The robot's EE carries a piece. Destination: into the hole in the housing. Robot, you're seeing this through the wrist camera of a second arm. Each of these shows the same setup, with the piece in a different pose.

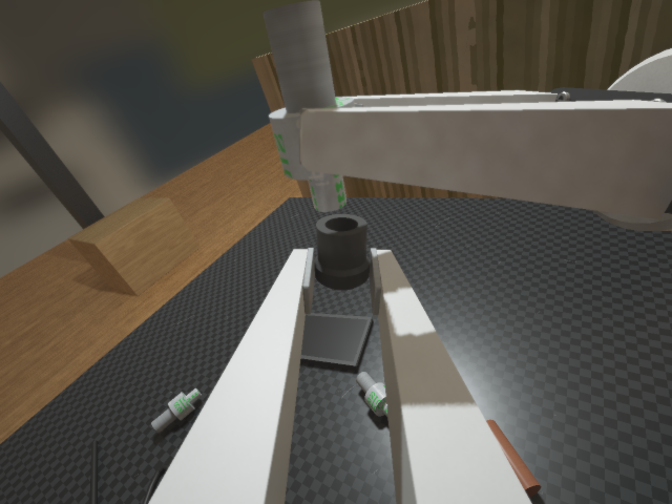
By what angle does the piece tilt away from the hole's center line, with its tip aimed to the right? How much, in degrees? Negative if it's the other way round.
+9.0
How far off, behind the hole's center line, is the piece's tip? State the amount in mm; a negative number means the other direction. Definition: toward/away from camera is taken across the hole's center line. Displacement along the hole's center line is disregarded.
-10.9
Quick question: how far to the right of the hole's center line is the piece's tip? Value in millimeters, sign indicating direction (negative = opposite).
-3.8
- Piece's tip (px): x=330, y=204
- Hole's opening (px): x=341, y=224
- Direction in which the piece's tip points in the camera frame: [0.17, 0.83, 0.53]

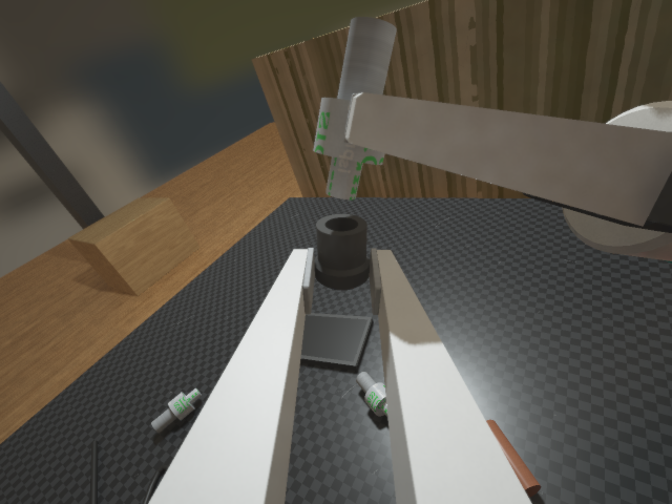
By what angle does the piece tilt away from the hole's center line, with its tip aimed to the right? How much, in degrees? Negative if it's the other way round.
-11.6
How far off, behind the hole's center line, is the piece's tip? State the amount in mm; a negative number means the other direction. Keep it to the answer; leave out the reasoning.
0.0
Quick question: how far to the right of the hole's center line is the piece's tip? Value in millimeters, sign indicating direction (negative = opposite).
-0.3
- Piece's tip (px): x=340, y=196
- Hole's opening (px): x=341, y=224
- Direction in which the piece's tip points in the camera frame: [-0.19, 0.93, 0.33]

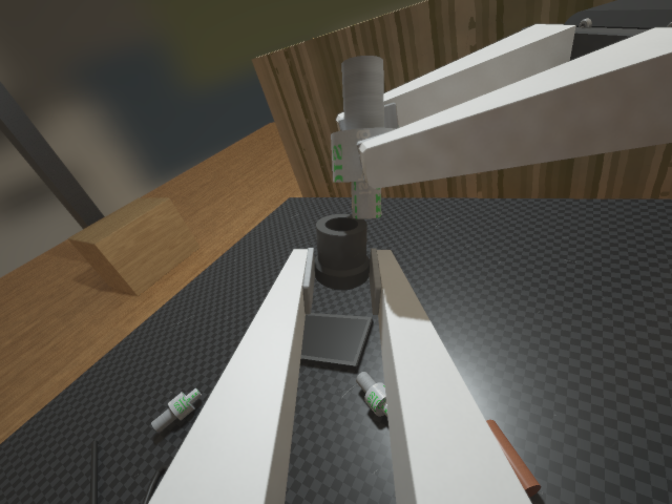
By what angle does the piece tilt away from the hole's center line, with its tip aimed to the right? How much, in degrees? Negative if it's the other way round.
+2.8
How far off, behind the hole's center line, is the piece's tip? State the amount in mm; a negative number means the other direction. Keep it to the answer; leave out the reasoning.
+2.8
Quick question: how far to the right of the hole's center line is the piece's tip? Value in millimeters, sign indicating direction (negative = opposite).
+9.5
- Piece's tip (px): x=366, y=217
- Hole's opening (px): x=341, y=224
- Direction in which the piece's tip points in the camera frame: [0.05, 0.97, 0.22]

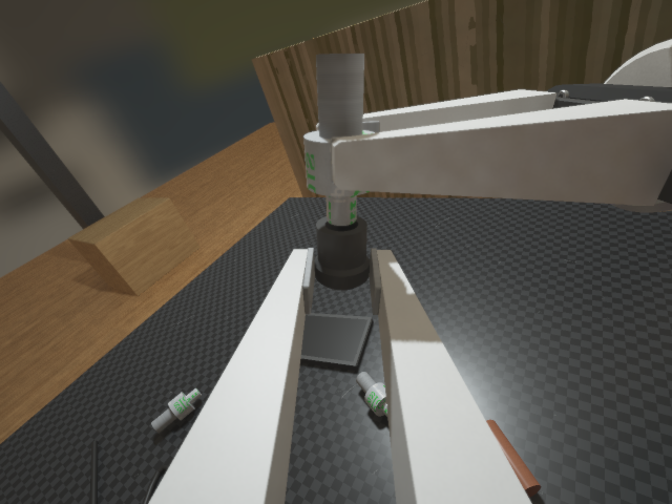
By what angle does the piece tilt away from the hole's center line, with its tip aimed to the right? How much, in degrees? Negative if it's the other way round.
0.0
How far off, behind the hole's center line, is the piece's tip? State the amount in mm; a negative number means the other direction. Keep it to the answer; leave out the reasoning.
0.0
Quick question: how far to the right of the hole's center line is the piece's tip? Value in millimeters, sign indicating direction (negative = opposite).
0.0
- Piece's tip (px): x=341, y=219
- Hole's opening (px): x=341, y=224
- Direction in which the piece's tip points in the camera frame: [0.02, 0.87, 0.49]

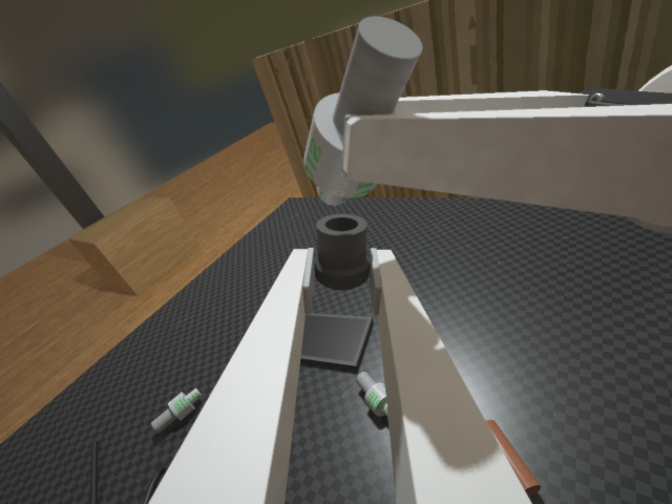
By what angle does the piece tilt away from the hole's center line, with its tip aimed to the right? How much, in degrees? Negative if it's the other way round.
-14.7
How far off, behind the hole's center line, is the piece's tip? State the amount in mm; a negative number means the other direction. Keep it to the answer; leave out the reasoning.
-3.5
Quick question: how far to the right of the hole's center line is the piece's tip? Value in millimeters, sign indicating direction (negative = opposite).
-3.2
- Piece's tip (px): x=332, y=193
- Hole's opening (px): x=341, y=224
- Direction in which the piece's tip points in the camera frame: [-0.24, 0.47, 0.85]

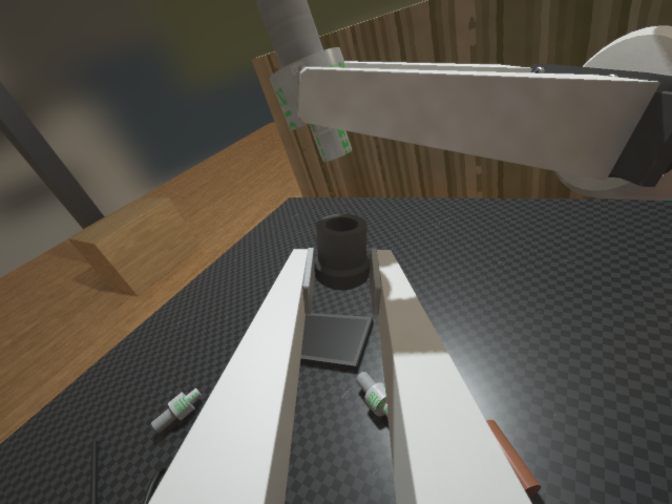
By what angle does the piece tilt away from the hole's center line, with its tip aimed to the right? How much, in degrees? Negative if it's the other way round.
+19.8
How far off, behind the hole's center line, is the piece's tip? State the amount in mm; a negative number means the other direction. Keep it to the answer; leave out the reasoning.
+5.2
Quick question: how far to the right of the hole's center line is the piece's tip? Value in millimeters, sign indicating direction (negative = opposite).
-1.1
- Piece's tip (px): x=337, y=155
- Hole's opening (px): x=341, y=224
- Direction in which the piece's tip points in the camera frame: [0.35, 0.86, 0.38]

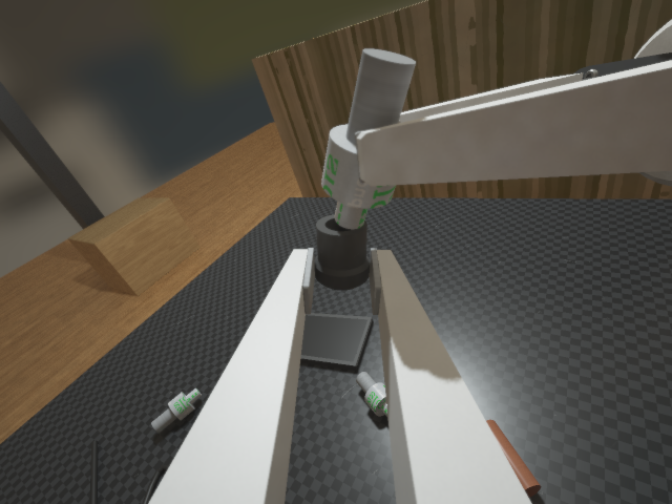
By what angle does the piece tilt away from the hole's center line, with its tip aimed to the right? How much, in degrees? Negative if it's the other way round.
-11.2
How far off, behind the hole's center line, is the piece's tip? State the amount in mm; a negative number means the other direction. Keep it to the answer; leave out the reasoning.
-2.7
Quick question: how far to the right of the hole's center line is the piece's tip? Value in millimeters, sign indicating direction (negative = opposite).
+2.7
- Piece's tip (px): x=349, y=220
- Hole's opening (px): x=341, y=224
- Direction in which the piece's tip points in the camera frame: [-0.17, 0.75, 0.64]

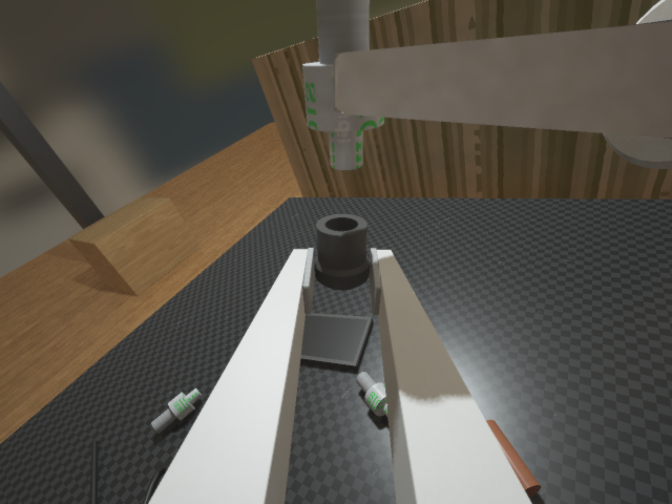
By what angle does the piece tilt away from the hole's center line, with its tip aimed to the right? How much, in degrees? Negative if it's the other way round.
+1.4
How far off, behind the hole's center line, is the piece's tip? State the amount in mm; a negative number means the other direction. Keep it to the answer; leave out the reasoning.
-0.9
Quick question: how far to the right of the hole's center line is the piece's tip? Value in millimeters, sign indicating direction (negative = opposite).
+1.9
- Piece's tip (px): x=346, y=165
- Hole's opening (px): x=341, y=224
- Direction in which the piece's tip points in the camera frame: [0.04, 0.84, 0.54]
